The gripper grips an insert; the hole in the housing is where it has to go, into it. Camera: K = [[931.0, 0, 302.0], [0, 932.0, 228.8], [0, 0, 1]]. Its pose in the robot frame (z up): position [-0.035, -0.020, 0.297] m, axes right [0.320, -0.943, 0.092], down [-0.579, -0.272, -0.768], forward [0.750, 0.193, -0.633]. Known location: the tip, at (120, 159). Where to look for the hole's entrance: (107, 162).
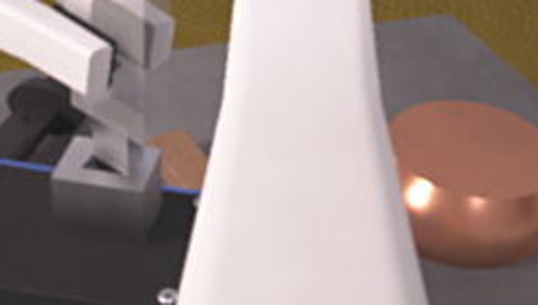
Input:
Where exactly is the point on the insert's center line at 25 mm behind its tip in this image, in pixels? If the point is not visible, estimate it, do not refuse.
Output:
(118, 92)
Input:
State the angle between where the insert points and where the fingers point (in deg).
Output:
88.5
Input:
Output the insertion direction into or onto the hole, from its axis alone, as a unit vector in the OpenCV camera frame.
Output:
[-0.09, 0.77, 0.63]
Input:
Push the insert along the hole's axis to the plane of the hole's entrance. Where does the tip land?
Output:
(120, 165)
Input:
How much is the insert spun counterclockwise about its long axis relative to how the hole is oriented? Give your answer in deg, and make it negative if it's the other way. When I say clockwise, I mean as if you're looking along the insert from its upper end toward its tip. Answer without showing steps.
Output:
-25.5
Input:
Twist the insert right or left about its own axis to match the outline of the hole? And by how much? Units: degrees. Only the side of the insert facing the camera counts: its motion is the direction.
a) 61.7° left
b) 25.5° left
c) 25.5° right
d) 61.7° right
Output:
c
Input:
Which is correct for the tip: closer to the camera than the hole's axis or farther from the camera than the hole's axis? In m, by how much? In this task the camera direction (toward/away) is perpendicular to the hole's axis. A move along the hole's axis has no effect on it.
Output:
0.001 m closer
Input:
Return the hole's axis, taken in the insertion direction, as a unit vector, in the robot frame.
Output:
[0.00, 0.00, -1.00]
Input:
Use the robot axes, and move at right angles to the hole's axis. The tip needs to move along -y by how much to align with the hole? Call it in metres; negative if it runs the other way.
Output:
-0.004
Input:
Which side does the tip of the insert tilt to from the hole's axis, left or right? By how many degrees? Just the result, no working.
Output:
0.5° left
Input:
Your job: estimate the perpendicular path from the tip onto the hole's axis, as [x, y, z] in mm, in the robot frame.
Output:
[-0.6, 3.9, 0.0]
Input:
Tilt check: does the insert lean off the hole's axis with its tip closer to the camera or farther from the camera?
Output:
farther
